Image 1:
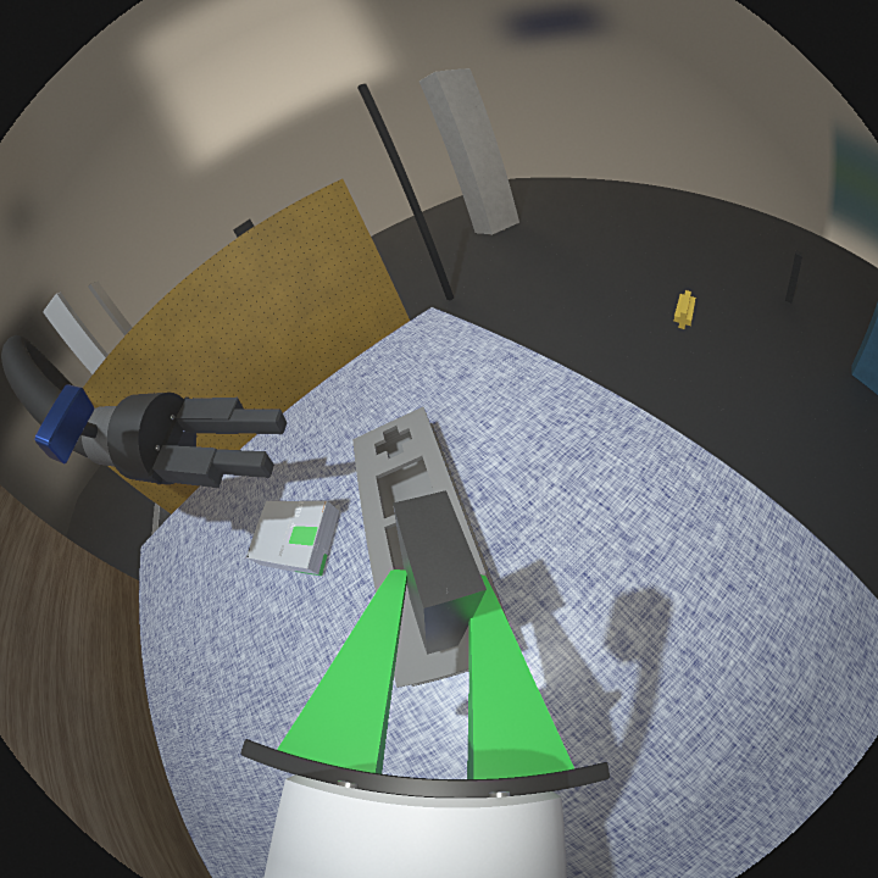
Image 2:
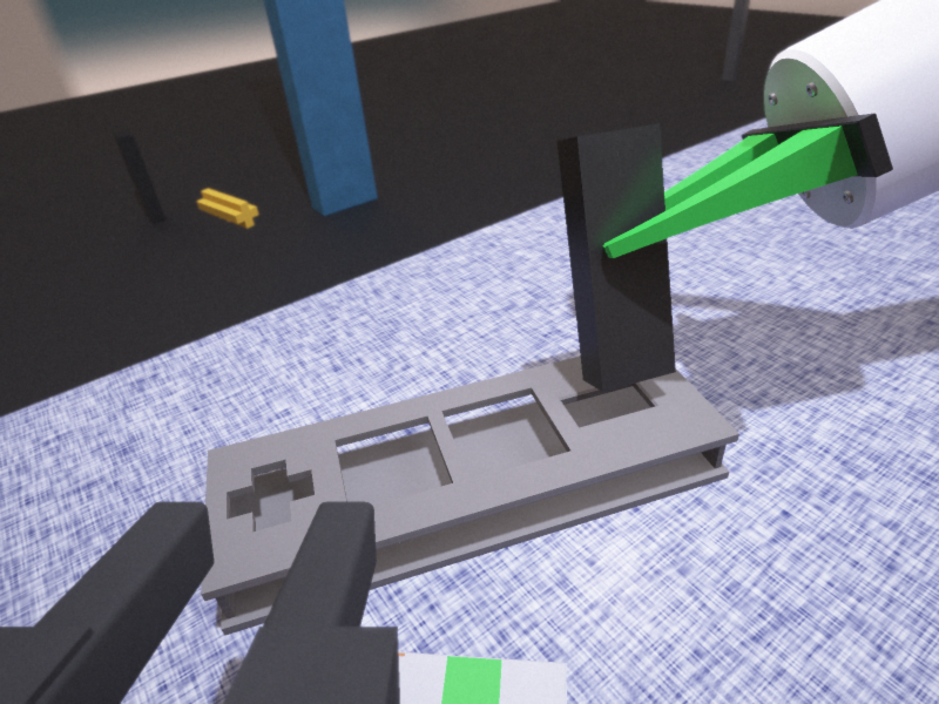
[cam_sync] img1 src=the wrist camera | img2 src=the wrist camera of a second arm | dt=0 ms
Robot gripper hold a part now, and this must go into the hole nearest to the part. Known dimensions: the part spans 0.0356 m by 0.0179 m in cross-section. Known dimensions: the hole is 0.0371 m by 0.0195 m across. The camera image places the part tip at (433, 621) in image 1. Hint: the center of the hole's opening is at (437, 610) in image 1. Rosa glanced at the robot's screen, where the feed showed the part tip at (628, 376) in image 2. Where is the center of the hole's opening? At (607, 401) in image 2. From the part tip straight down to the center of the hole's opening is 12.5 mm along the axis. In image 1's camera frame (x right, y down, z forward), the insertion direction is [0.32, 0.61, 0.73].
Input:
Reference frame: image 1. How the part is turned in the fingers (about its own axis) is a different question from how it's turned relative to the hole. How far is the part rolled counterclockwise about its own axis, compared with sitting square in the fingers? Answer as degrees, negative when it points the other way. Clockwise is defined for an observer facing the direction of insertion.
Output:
20.6

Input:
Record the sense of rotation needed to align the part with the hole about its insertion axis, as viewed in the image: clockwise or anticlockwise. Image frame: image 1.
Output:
clockwise

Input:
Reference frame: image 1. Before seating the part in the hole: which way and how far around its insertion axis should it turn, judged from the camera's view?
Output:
clockwise 2.1°

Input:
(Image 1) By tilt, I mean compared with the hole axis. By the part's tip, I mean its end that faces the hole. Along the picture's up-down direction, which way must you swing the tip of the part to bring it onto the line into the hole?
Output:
Upward

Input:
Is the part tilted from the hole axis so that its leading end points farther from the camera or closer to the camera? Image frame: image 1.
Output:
farther

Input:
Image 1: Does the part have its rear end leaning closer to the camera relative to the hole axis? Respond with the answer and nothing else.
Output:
yes

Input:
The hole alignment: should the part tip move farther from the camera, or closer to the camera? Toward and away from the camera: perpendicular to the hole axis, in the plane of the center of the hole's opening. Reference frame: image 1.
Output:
farther
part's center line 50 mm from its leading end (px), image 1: (434, 596)
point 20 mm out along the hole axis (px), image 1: (425, 604)
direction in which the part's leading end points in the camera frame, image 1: [-0.02, 0.70, 0.71]
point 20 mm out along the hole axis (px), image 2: (610, 366)
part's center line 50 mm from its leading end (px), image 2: (619, 264)
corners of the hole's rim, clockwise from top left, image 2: (560, 398), (633, 379), (655, 404), (579, 426)
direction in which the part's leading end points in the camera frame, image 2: [0.15, 0.95, 0.28]
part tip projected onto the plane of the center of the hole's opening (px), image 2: (626, 397)
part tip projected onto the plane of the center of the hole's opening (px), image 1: (440, 624)
